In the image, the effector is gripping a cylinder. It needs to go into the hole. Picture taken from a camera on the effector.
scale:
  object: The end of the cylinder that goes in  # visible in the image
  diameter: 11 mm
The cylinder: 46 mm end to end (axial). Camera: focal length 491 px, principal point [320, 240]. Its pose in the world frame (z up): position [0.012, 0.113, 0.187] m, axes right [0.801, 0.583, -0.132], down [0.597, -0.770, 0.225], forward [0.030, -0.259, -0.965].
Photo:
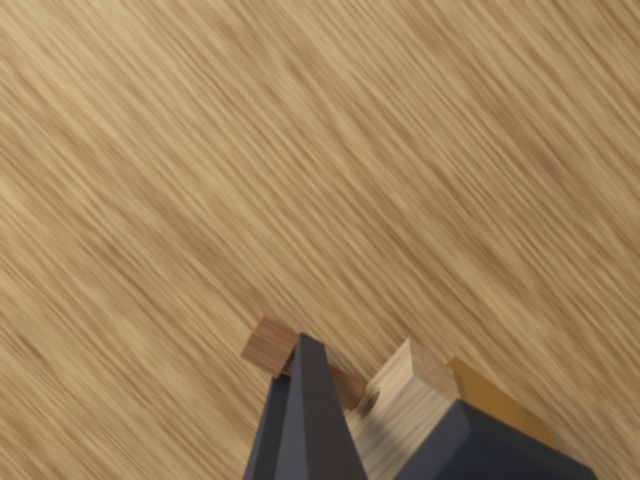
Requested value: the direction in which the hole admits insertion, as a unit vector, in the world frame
[1.00, 0.00, 0.00]
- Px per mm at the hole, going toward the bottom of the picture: 2.8
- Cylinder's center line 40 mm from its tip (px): [265, 343]
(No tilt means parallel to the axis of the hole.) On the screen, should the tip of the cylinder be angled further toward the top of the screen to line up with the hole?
No
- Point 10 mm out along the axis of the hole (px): [346, 387]
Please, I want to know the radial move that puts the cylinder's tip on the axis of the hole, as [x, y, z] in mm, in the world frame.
[0.0, -0.3, -1.1]
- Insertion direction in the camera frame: [0.80, 0.60, 0.03]
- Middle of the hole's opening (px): [368, 403]
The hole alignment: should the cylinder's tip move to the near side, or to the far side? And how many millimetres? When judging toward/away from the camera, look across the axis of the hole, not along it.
Far side, 1 mm
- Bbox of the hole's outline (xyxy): [358, 389, 378, 418]
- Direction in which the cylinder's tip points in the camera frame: [0.87, 0.48, -0.09]
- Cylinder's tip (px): [359, 398]
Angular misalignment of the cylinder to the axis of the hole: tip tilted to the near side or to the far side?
Near side
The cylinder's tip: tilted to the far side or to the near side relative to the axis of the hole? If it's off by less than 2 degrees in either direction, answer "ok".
Near side
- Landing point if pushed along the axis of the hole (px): [368, 404]
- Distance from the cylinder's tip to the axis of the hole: 1 mm
